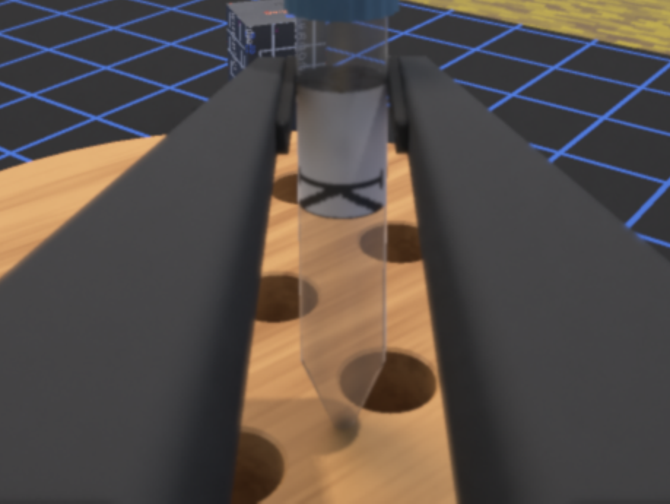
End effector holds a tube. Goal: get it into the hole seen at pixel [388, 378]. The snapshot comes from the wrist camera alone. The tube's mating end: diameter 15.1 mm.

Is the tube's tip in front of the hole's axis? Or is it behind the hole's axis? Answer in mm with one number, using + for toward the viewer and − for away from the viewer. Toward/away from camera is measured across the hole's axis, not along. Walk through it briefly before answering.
Tip at [343, 423], hole at [388, 378]
Gap along the axis ≈ 0.3 mm
Pushed straight in, it lands at [343, 424]
Its miss has a component of 47.0 px toward the viewer
Scale that way ≈ 3.56 px/mm
Offset = 47.0 / 3.56 = 13.2 mm
Answer: 13.2
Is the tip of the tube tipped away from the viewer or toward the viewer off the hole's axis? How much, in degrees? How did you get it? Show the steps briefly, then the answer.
If it were straight, the tube would be seen about 51° from end-on
It's seen about 54° from end-on
Its top leans 54 - 51 = 3° away from the viewer, so its tip points toward the viewer
Answer: 3° toward
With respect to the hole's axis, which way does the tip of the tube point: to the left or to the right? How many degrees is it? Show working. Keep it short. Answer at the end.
Tip at [343, 423]
50 mm back along its center line: [342, 163]
If it were straight, that would be at [343, 170]
The difference has a component of 2.0 px to the left
At about 5.94 px/mm, that's 2.0 / 5.94 = 0.3 mm
Its top leans asin(0.3 / 50) = 0° that way
Answer: 0°
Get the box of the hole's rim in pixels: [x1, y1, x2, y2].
[339, 348, 436, 411]
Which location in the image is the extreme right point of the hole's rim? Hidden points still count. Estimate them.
[436, 379]
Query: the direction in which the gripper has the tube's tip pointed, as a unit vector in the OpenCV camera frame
[0.00, 0.98, 0.22]
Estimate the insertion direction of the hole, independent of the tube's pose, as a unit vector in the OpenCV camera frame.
[0.00, 0.96, 0.28]
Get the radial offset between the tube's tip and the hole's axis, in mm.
15.6
